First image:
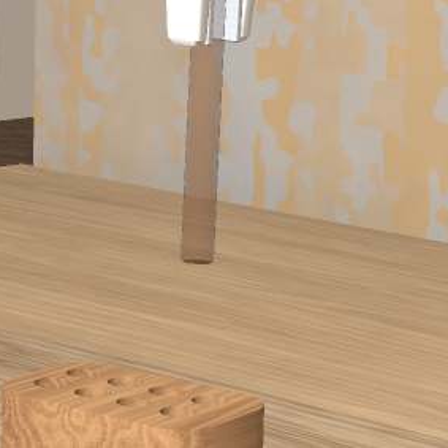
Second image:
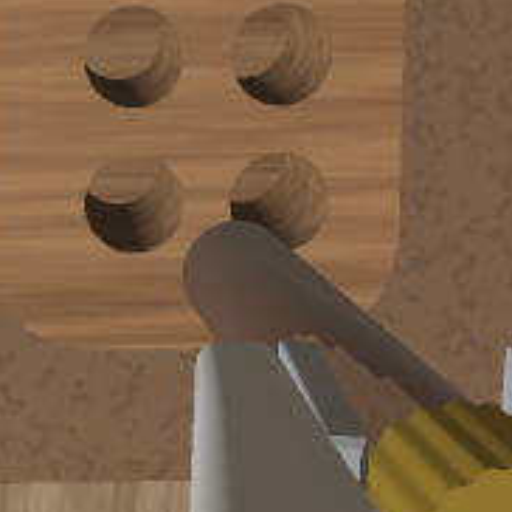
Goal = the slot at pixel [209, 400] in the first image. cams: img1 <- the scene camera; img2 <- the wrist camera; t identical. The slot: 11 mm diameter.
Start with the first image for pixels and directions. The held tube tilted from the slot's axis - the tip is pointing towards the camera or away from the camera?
towards
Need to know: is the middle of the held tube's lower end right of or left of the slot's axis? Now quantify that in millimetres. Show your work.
Tip at (197, 261), slot at (209, 400)
Gap along the axis ≈ 43.6 mm
Pushed straight in, it lands at (193, 407)
Its miss has a component of 16.0 px left
Scale that way ≈ 3.37 px/mm
Offset = 16.0 / 3.37 = 4.7 mm
Final answer: left, 4.7 mm
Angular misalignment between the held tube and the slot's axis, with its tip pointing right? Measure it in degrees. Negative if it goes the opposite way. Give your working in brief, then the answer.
Tip at (197, 261)
50 mm back along its center line: (205, 91)
If it were straight, that would be at (201, 92)
The difference has a component of 4.0 px right
At about 3.44 px/mm, that's 4.0 / 3.44 = 1.2 mm
Its rear end leans asin(1.2 / 50) = 1° that way, so its tip points left
Final answer: -1
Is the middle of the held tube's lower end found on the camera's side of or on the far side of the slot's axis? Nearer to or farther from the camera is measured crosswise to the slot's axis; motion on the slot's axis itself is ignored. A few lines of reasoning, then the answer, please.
Tip at (197, 261), slot at (209, 400)
Gap along the axis ≈ 43.6 mm
Pushed straight in, it lands at (193, 407)
Its miss has a component of 7.1 px towards the camera
Scale that way ≈ 0.92 px/mm
Offset = 7.1 / 0.92 = 7.7 mm
Final answer: camera's side
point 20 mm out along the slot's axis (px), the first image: (211, 334)
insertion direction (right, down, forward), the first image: [-0.02, 1.00, 0.09]
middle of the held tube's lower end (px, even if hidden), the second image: (234, 272)
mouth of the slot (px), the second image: (279, 202)
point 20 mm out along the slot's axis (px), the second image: (302, 227)
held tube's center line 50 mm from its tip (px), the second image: (341, 387)
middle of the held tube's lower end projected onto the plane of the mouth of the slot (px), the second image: (197, 208)
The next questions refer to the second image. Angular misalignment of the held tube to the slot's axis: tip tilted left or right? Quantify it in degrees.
left, 3°
